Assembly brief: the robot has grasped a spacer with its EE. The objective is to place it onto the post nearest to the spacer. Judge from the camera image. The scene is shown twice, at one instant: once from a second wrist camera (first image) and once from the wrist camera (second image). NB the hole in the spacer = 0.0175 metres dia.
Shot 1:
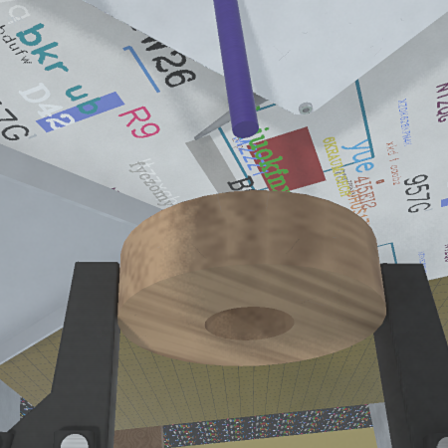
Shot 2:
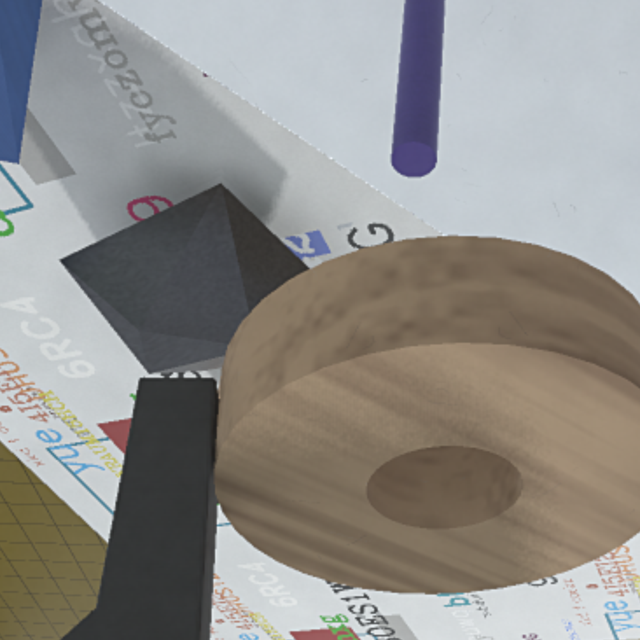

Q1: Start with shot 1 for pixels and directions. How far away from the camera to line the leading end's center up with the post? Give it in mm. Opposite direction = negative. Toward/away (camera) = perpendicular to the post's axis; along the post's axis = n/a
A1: 4
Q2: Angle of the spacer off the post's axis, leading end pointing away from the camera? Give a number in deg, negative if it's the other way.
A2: 1.0
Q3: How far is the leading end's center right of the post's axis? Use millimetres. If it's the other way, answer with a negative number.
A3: -4
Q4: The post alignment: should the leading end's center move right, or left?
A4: right
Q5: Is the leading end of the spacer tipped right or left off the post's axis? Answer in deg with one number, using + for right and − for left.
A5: 5.0
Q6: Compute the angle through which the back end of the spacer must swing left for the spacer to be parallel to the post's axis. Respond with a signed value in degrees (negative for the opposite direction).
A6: -5.0
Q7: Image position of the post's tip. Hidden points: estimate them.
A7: (245, 129)
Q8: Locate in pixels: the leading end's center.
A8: (246, 260)
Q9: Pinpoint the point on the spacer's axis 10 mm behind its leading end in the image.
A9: (248, 304)
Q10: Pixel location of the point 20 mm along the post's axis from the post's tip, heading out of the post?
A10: (257, 201)
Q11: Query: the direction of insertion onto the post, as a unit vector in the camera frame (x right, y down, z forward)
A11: [-0.08, -0.91, 0.42]
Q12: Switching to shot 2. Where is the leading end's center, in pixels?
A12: (437, 388)
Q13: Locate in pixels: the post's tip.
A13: (413, 160)
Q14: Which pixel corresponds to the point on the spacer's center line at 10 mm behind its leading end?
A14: (442, 458)
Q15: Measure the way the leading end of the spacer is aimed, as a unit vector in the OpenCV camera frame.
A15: [0.01, -0.82, 0.57]
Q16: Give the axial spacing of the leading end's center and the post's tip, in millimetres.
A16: 36 mm
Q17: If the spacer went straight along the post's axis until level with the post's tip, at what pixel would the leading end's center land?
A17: (446, 181)
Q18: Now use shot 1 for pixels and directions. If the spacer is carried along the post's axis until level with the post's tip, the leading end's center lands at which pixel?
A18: (226, 121)
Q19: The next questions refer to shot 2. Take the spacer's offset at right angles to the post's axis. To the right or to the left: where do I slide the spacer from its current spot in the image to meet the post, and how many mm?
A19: To the left, 5 mm
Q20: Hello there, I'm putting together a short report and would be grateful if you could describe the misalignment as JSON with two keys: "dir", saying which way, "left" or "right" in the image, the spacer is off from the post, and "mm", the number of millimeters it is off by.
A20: {"dir": "right", "mm": 5}
